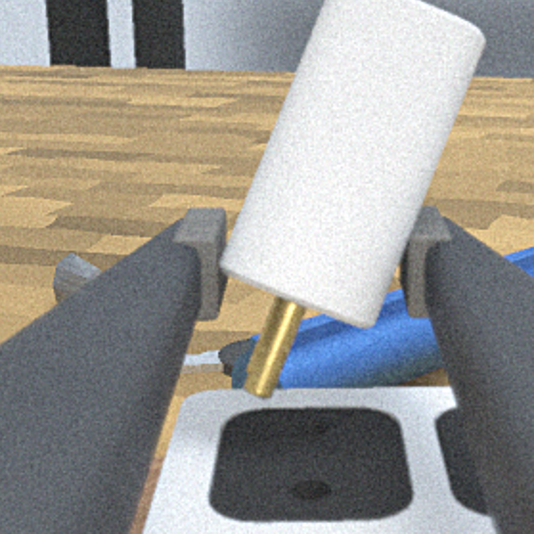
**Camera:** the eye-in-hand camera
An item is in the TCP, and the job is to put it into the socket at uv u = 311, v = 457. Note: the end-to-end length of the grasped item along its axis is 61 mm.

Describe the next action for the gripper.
Tilt the item's tail end 23° left and 16° to the near side, pivoting on its bottom. Move the item 8.0 mm right and 12.2 mm to the near side. Then push it straight in.

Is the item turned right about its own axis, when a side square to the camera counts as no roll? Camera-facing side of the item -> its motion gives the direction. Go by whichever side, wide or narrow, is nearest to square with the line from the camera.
yes
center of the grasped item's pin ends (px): [256, 385]
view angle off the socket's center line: 62°
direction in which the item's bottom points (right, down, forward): [-0.37, 0.93, -0.04]
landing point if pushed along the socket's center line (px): [257, 421]
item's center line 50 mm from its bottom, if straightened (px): [248, 64]
